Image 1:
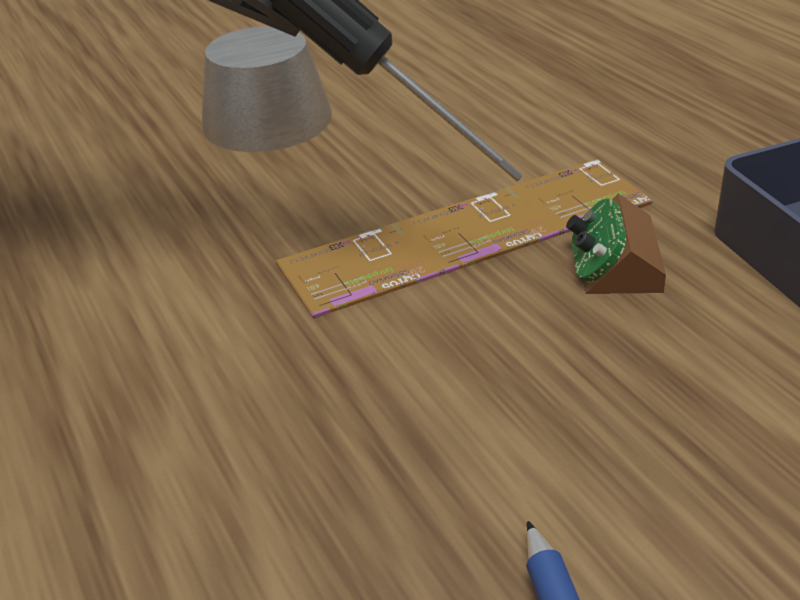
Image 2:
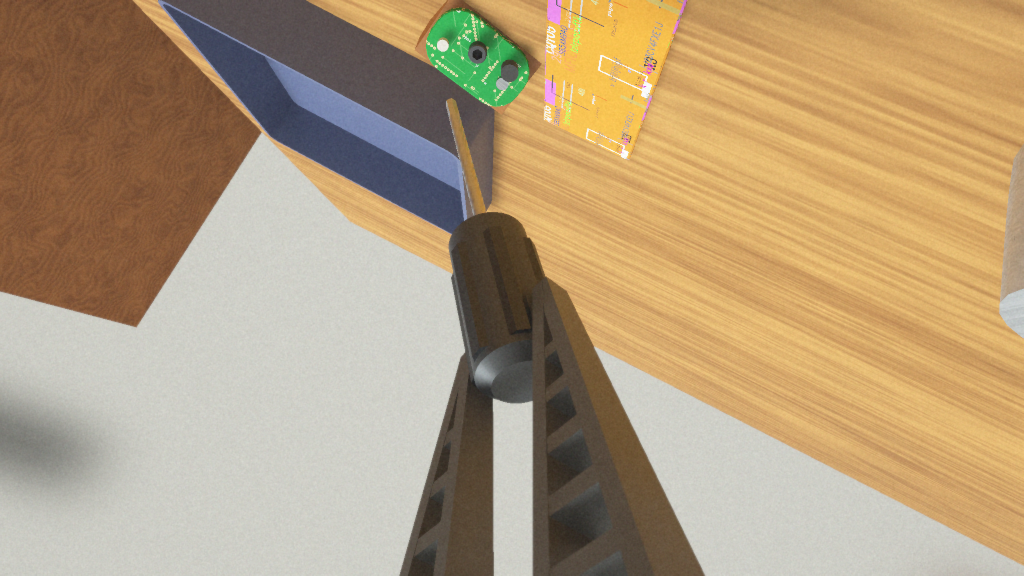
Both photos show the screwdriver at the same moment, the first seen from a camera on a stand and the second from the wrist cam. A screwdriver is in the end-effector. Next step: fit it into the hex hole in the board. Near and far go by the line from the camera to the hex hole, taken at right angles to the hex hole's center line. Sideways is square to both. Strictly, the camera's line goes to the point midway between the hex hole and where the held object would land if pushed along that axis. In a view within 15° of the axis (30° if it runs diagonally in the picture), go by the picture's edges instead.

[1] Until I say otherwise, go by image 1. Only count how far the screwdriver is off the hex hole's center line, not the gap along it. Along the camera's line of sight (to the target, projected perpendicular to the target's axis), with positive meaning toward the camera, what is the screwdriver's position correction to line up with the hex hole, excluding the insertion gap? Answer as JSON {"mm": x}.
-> {"mm": -6.6}
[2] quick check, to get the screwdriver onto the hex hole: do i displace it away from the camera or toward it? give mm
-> away from the camera, 6.6 mm
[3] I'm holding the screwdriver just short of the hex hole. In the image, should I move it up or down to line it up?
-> down
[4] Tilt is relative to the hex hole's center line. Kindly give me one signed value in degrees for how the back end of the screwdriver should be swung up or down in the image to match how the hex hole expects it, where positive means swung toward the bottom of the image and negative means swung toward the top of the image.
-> +6.4°
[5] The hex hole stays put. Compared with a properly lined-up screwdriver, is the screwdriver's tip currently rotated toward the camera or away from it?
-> The tip is rotated 12.5° toward the camera.
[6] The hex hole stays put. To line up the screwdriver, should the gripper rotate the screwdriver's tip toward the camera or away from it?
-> Rotate the tip 12.5° away from the camera.
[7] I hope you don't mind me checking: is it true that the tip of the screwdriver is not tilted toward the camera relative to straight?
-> No
